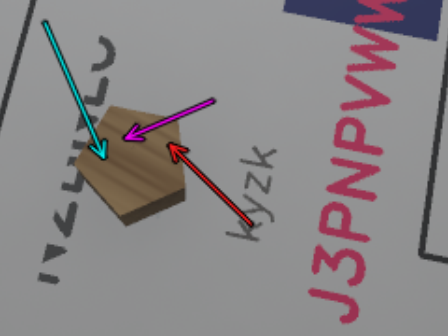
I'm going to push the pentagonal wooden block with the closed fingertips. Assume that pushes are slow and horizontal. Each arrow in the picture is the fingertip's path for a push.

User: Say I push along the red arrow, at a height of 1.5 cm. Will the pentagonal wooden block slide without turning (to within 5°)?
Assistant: No.
